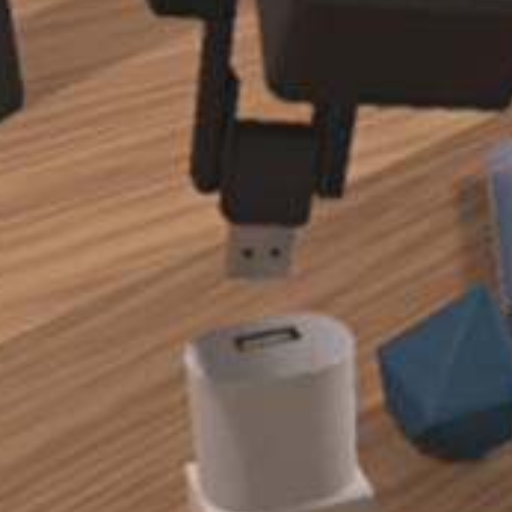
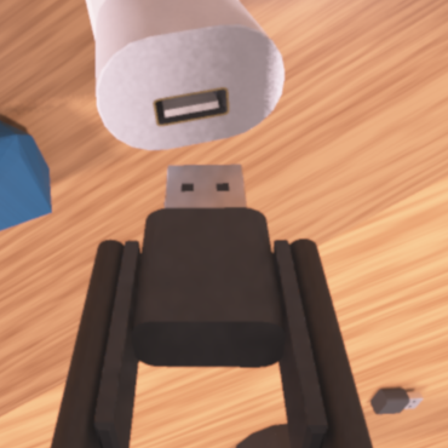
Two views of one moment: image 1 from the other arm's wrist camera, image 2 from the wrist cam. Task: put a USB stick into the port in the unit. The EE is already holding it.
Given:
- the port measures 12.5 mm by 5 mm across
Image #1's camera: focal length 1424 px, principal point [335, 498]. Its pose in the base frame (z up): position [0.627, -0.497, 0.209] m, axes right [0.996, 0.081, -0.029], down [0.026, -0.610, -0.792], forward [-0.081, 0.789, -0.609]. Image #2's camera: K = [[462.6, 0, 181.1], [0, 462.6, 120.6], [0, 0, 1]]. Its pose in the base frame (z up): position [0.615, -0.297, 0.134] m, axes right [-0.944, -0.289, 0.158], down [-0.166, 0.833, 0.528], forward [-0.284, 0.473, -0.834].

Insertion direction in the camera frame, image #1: [0.03, 0.79, 0.61]

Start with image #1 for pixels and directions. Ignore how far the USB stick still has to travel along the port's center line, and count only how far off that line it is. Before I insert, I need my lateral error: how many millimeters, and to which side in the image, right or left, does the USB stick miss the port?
1 mm, left

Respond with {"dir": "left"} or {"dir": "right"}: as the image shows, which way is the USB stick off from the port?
{"dir": "left"}
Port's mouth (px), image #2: [191, 107]
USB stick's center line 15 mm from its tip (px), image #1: [265, 202]
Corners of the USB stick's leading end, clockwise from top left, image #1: [222, 268], [283, 270], [288, 280], [227, 279]
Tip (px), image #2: [204, 174]
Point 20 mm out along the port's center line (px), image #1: [260, 245]
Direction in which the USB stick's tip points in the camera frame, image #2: [0.03, -0.55, 0.84]

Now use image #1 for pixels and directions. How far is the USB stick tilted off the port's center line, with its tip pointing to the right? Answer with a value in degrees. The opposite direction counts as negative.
-11
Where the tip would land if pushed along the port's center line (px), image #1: [258, 321]

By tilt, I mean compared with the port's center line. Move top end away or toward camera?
toward

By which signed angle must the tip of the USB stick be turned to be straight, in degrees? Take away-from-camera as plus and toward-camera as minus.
+2°

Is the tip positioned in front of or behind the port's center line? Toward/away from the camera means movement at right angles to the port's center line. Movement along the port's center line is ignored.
Behind

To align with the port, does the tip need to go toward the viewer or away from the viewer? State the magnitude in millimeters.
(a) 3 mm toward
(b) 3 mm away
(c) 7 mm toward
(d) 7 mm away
c
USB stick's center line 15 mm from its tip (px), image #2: [206, 245]
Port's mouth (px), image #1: [266, 338]

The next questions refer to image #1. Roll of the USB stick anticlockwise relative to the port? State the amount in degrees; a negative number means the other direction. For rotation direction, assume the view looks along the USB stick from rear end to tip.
-4
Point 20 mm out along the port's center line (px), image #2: [217, 180]
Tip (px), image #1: [255, 274]
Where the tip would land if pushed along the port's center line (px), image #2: [193, 139]
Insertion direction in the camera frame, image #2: [-0.16, -0.53, 0.83]
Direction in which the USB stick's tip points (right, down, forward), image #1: [-0.15, 0.82, 0.56]

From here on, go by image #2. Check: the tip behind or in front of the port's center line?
Behind

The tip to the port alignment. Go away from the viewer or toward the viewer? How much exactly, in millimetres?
7 mm toward
